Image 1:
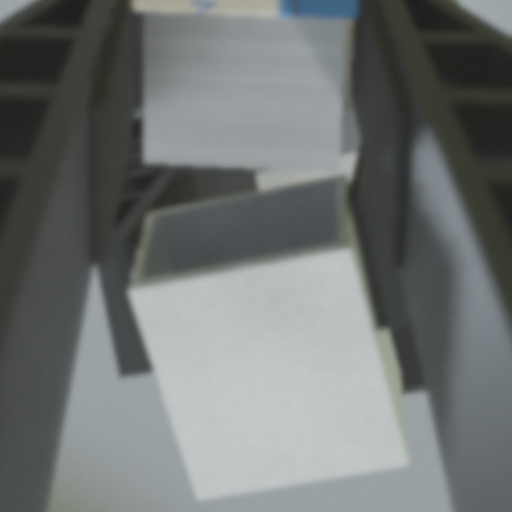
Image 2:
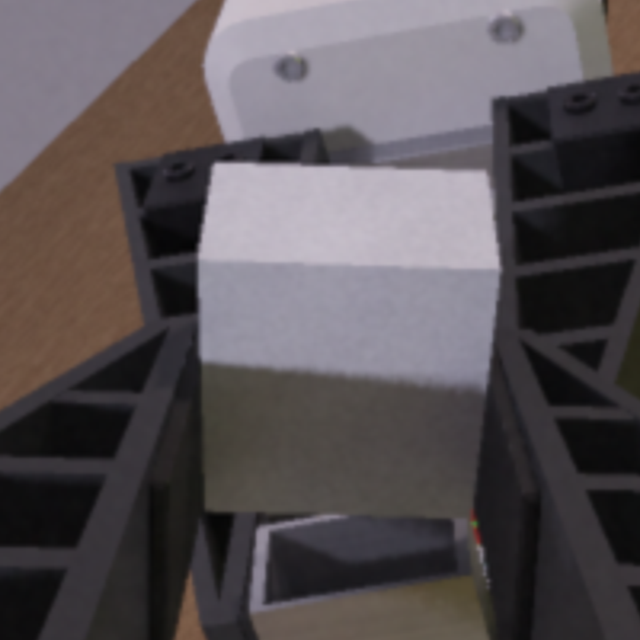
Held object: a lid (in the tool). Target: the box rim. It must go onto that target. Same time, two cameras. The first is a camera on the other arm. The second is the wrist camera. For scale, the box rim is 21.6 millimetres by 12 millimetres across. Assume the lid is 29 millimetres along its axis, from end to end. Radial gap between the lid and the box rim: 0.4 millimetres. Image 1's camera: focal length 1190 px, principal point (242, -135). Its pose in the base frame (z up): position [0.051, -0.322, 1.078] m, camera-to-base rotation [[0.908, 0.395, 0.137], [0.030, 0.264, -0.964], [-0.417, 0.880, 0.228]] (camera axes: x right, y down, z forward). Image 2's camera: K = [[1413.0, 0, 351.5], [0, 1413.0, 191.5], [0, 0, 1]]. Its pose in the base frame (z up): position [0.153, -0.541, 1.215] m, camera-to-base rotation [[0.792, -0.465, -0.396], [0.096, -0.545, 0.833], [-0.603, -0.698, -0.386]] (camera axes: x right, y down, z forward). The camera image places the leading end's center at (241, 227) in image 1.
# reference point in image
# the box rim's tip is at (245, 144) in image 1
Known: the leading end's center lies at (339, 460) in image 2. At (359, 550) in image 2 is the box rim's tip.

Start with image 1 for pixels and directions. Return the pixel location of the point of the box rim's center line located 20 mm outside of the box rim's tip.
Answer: (241, 301)
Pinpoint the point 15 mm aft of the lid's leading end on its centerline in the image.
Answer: (274, 338)
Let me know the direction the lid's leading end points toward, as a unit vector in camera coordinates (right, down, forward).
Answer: [-0.25, -0.93, -0.25]
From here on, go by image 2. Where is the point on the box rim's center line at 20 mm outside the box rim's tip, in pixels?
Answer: (309, 388)
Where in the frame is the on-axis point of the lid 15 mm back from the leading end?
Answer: (344, 339)
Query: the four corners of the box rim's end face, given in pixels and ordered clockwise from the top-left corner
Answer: (257, 527), (463, 490), (472, 574), (249, 613)
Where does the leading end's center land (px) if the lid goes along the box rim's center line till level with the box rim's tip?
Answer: (359, 526)
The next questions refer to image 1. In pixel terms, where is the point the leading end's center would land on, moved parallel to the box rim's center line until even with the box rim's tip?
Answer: (242, 156)
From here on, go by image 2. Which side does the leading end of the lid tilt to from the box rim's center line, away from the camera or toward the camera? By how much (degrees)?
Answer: 8 degrees away
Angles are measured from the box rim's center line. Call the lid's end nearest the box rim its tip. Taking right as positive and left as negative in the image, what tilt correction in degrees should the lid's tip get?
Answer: 14°
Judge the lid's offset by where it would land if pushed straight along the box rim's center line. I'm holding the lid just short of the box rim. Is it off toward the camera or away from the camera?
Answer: It's off away from the camera.
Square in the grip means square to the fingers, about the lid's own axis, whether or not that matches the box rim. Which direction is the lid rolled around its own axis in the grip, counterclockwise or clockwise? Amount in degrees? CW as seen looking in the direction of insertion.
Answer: 0 degrees
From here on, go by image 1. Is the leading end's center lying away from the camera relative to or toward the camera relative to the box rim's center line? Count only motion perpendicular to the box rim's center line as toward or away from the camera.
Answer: toward
